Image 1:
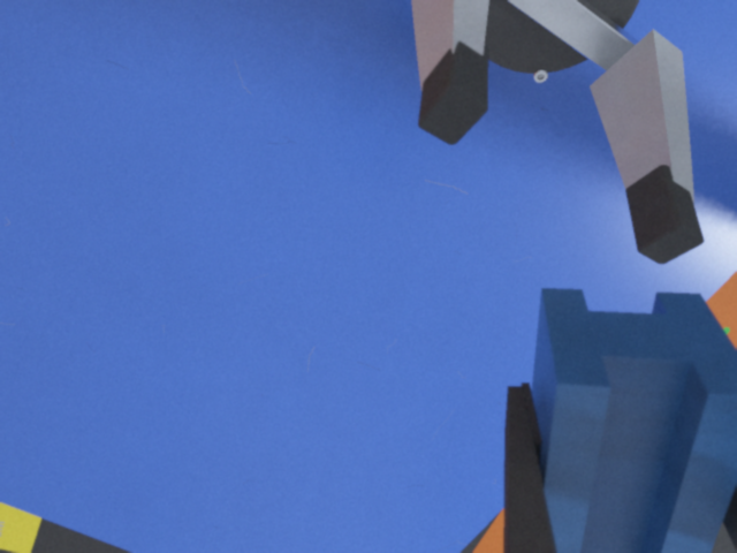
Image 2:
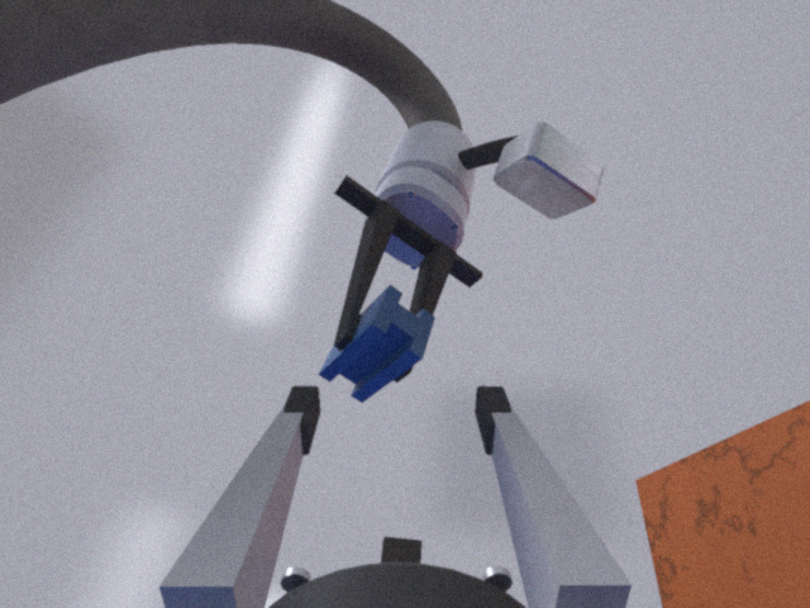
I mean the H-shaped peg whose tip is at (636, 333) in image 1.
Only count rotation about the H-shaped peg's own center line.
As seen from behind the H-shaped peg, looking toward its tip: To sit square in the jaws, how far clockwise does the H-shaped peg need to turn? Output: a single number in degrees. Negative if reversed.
4
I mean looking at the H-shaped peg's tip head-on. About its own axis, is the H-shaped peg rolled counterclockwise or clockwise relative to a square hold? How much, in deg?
clockwise, 4 deg
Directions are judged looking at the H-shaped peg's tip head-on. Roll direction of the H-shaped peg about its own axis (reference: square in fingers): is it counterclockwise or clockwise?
clockwise
